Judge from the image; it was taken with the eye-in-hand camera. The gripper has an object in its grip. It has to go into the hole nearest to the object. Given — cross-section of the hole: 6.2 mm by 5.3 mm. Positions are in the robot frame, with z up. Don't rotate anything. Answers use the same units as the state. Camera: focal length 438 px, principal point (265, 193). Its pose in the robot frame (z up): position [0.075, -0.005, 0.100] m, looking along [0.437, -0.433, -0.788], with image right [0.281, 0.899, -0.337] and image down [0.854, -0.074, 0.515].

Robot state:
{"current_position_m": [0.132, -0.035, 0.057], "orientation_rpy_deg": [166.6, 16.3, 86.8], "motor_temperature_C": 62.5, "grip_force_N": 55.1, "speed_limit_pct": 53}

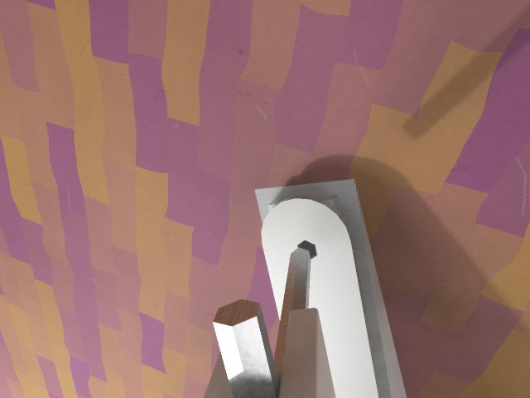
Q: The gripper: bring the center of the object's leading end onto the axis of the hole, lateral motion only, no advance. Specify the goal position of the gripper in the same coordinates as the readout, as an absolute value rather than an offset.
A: [0.134, -0.037, 0.058]

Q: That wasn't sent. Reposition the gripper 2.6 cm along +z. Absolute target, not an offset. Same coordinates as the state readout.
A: [0.132, -0.035, 0.083]
